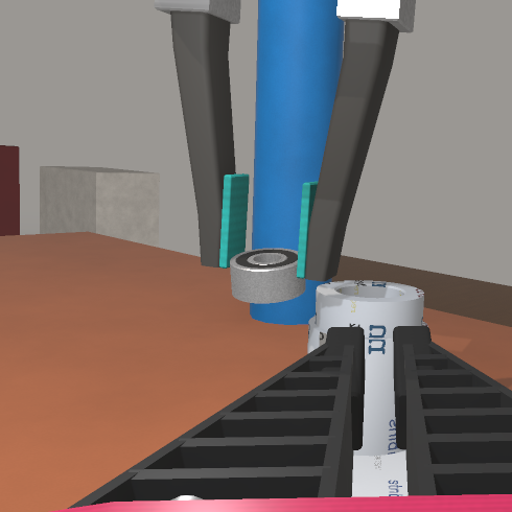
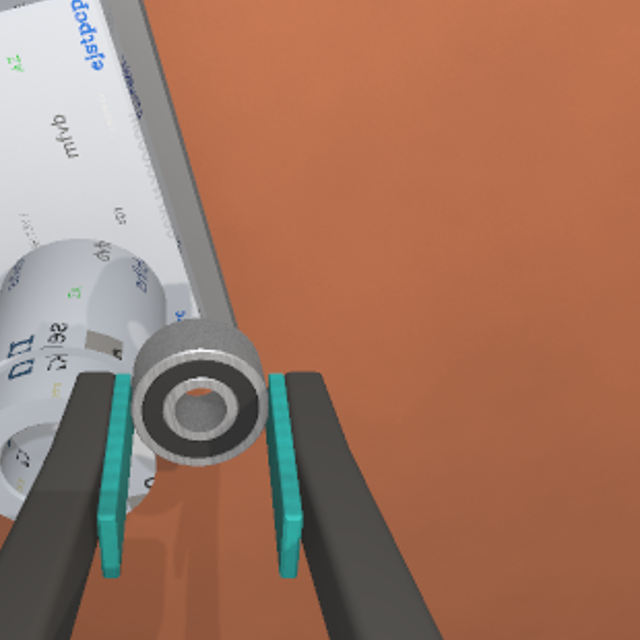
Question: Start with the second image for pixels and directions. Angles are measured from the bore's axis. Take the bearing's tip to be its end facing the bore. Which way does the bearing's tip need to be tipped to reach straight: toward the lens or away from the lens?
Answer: Toward the lens, by 9.9°.
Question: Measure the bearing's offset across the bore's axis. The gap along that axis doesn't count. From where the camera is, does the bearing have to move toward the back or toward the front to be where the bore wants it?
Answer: back
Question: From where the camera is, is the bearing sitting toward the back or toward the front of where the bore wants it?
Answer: front
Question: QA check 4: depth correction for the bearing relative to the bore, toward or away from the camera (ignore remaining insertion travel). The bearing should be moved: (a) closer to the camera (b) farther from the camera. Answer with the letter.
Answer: b
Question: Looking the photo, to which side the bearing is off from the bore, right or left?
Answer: Right
